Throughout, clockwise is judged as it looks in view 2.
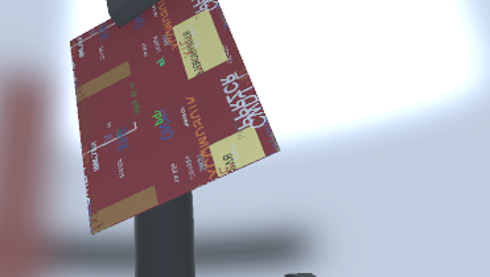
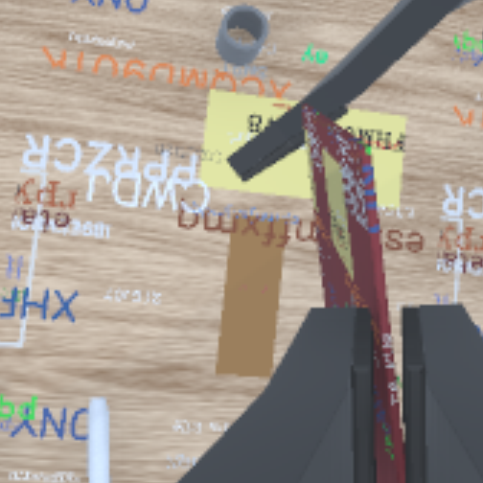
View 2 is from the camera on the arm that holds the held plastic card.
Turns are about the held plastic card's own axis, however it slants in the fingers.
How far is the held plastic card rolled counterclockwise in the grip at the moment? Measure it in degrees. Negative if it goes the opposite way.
+5
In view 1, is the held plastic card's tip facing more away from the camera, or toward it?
toward
